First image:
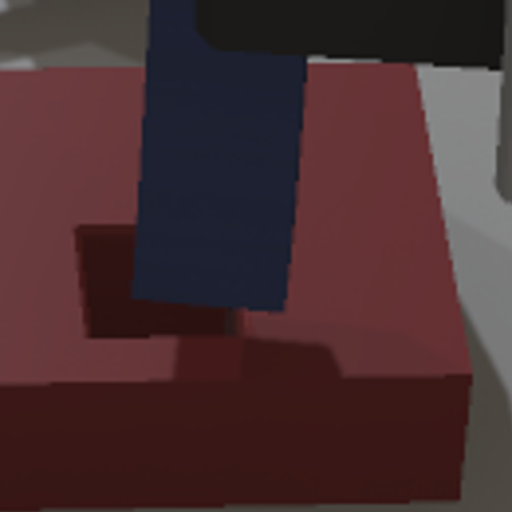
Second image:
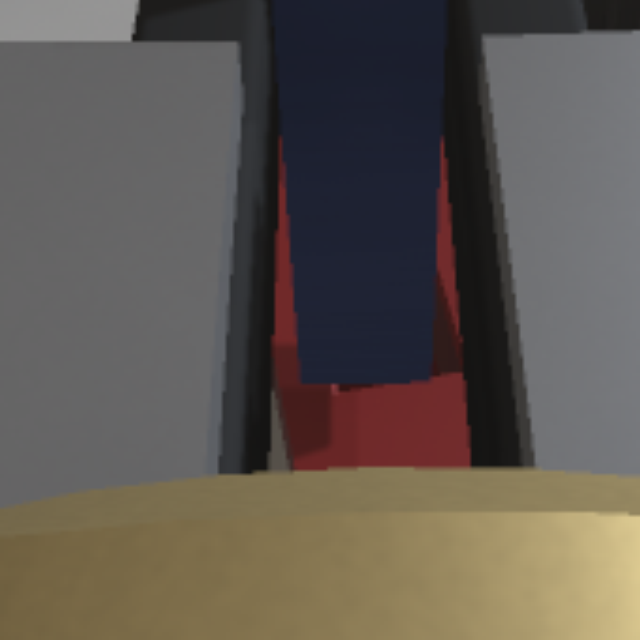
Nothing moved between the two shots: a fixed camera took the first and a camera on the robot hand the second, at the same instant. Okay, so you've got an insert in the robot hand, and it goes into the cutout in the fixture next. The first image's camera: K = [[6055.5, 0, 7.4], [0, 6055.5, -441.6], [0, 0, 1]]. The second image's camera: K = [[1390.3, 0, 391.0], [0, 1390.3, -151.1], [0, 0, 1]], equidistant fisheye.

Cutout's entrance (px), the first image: (162, 280)
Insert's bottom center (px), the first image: (214, 258)
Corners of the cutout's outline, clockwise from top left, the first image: (80, 229), (232, 227), (246, 331), (91, 334)
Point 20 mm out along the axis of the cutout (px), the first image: (172, 124)
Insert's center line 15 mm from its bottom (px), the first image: (222, 140)
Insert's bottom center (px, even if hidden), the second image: (364, 334)
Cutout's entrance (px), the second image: (387, 329)
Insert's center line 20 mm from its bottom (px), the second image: (362, 225)
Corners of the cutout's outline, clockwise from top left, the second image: (316, 291), (434, 273), (462, 368), (337, 389)
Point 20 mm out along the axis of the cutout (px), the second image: (388, 225)
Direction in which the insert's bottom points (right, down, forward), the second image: [0.00, 0.83, 0.56]
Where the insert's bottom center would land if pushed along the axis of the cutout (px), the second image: (365, 363)
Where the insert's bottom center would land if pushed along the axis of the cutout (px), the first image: (211, 304)

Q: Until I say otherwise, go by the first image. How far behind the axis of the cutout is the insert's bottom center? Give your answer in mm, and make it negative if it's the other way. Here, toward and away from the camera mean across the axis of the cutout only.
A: -3.1

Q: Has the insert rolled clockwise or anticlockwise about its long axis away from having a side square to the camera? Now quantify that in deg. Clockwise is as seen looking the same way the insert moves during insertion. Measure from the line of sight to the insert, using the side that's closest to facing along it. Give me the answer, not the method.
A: 2.0° clockwise

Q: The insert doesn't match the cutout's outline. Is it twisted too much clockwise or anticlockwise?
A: clockwise

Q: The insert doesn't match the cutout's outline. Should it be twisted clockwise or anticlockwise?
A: anticlockwise

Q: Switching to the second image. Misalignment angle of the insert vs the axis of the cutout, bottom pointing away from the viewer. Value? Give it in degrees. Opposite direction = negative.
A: 0.0

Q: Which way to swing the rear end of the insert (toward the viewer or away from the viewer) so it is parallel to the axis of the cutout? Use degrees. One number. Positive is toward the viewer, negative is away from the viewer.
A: 0.0
